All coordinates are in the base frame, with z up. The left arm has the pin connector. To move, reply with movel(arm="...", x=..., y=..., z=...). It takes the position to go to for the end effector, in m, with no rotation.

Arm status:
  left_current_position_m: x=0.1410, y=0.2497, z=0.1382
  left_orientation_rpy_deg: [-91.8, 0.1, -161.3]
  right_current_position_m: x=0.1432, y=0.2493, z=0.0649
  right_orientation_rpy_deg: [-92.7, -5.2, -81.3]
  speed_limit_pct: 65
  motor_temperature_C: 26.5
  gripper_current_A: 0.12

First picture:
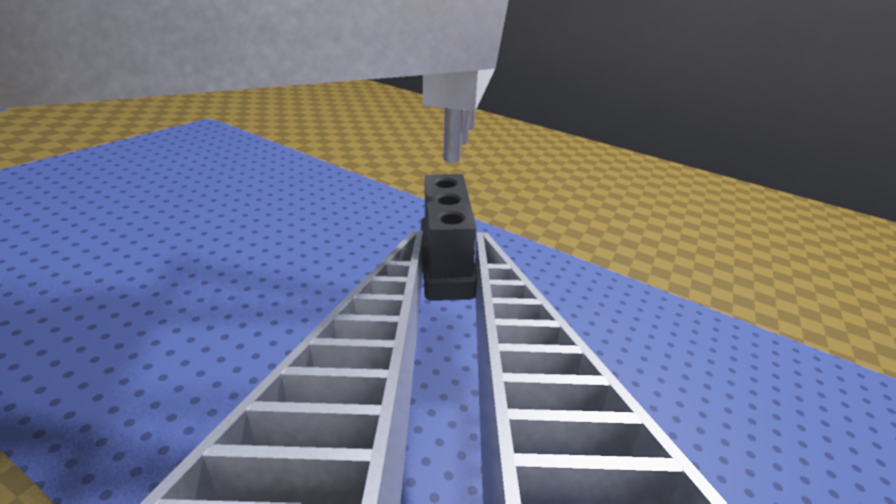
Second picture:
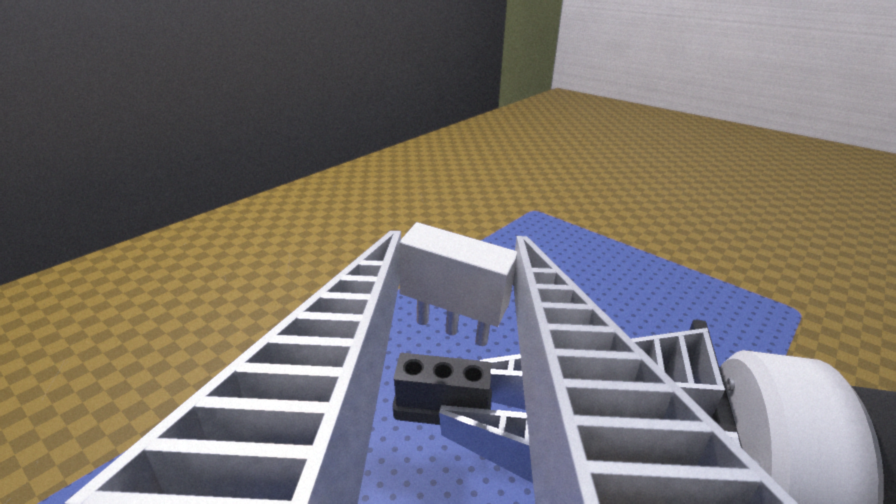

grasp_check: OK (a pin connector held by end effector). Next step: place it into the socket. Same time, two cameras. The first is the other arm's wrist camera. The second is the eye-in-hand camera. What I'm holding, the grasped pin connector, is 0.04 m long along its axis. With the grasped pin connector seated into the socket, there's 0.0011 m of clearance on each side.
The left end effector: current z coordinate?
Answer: 0.1382 m
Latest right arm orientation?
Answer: [-92.7, -5.2, -81.3]
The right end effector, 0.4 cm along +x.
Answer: movel(arm="right", x=0.1472, y=0.2493, z=0.0649)
